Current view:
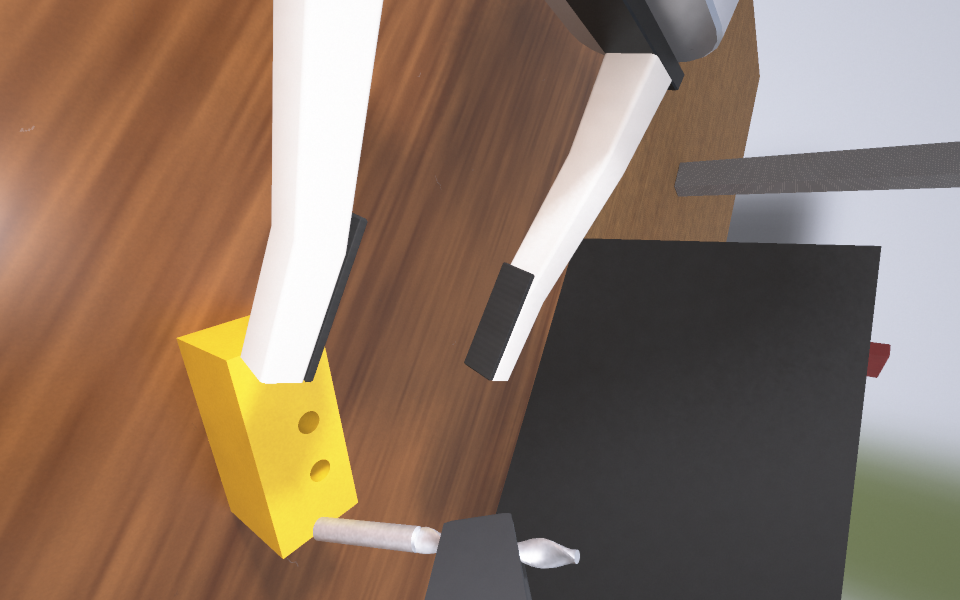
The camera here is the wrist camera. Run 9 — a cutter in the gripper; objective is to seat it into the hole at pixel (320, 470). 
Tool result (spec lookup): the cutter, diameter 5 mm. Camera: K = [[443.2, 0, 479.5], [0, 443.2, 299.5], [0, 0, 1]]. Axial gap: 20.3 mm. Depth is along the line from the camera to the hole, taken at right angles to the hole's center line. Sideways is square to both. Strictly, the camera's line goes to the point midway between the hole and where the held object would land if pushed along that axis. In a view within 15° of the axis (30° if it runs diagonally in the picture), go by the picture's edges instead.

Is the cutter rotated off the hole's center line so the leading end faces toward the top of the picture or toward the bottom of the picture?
Down

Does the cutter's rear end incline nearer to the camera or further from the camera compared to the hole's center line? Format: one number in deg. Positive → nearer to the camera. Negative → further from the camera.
-3

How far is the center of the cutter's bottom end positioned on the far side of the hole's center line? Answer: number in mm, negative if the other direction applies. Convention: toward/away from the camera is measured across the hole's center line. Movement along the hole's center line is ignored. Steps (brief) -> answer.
Leading end at (319,528), hole at (320,470)
Gap along the axis ≈ 20.3 mm
Pushed straight in, it lands at (275,495)
Its miss has a component of 20.6 px nearer to the camera
Scale that way ≈ 2.82 px/mm
Offset = 20.6 / 2.82 = 7.3 mm
Final answer: -7.3
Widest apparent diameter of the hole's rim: 25 px
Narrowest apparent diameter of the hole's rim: 17 px
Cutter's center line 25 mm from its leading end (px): (410,538)
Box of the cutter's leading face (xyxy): [312, 518, 325, 538]
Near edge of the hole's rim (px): (313,465)
